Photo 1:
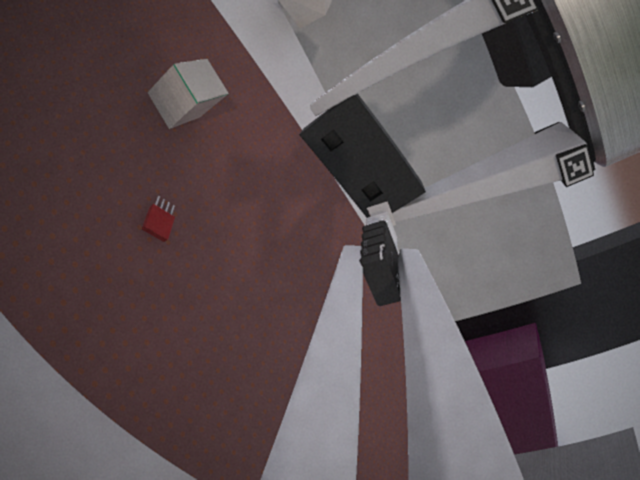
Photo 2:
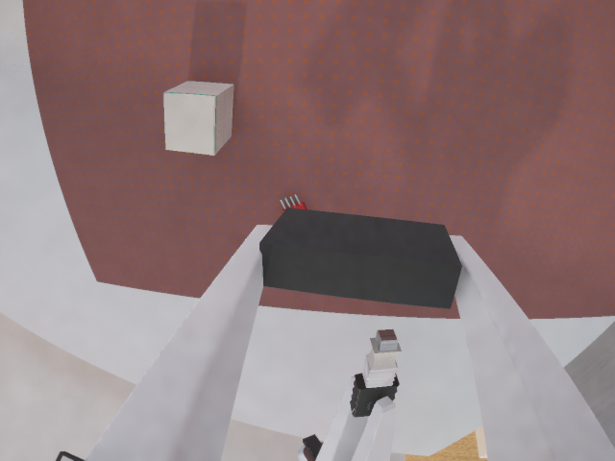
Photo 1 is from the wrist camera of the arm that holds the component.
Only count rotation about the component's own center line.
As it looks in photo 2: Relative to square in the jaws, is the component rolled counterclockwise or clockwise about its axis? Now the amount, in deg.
23.8° clockwise
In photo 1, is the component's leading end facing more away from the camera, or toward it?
away
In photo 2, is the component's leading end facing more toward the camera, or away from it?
toward
